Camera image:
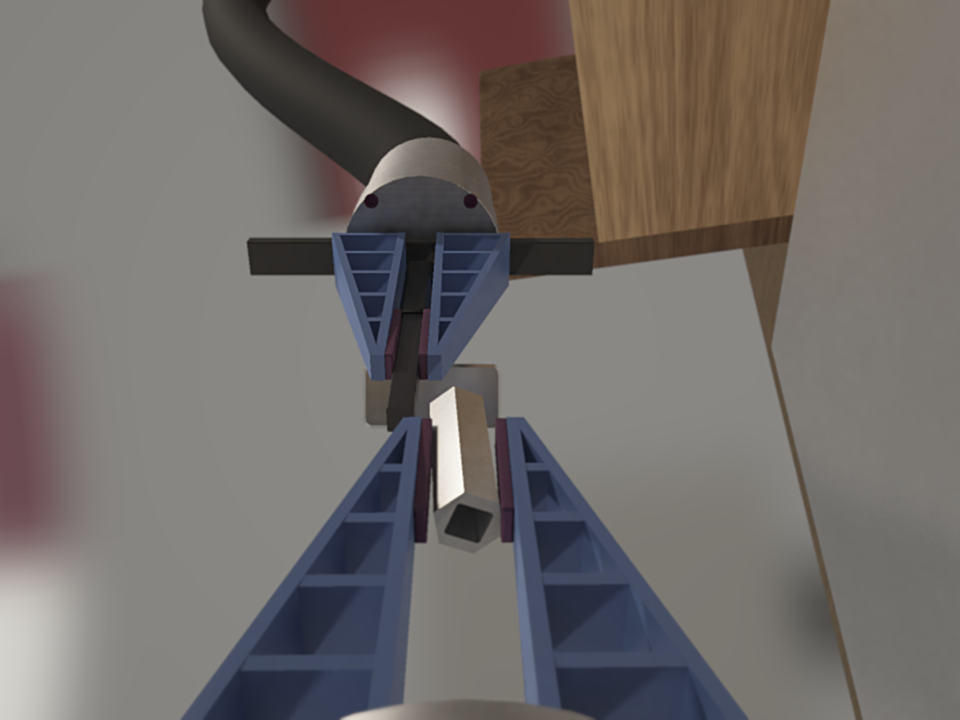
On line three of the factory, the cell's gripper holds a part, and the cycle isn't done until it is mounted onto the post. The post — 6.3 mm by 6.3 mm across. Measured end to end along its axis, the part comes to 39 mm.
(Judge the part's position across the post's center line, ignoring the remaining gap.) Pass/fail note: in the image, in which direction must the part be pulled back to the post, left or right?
Left
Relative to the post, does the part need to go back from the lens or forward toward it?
Back from the lens, 8.9 mm.
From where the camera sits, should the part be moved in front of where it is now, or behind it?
behind
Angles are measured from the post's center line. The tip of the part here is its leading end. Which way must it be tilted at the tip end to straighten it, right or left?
right
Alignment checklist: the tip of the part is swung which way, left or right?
left
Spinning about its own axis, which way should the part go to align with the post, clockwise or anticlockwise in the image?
It should go anticlockwise.
